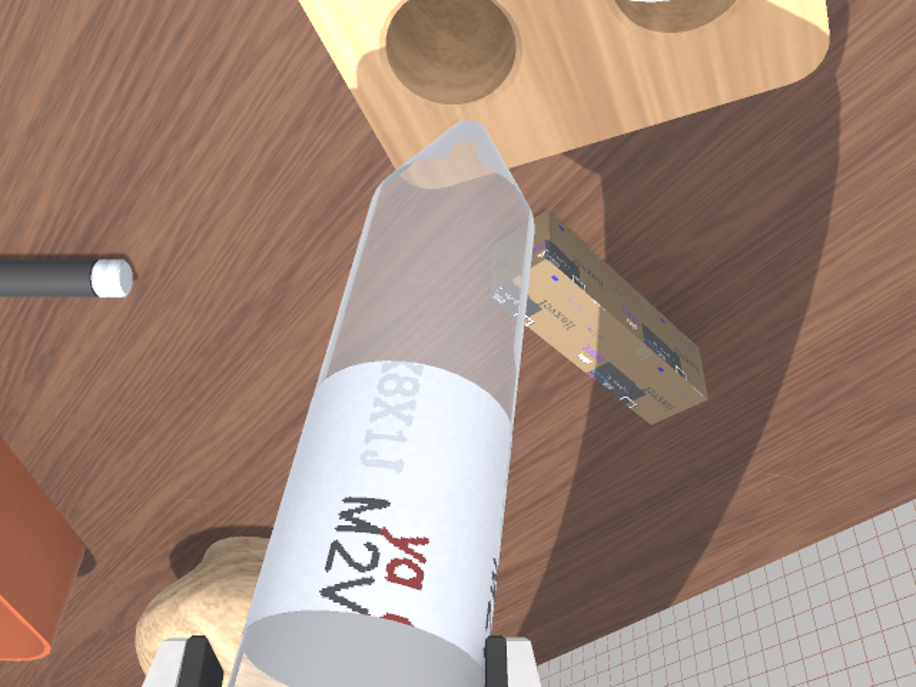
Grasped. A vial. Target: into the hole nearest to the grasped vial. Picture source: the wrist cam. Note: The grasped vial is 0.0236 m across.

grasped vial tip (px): (469, 135)
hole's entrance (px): (450, 52)
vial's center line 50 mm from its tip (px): (419, 383)
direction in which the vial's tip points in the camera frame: [0.13, -0.74, 0.66]
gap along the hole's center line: 31.5 mm
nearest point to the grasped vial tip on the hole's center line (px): (441, 158)
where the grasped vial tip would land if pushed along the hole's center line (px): (475, 30)
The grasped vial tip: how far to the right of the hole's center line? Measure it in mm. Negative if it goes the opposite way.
4.2
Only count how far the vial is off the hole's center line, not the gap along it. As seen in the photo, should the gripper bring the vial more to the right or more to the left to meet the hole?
It should bring it more to the left.
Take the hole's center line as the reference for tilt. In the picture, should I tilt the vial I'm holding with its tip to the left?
Yes
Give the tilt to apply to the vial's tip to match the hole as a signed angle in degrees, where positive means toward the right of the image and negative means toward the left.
-5°
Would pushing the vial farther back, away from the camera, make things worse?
No
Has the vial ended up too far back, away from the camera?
No
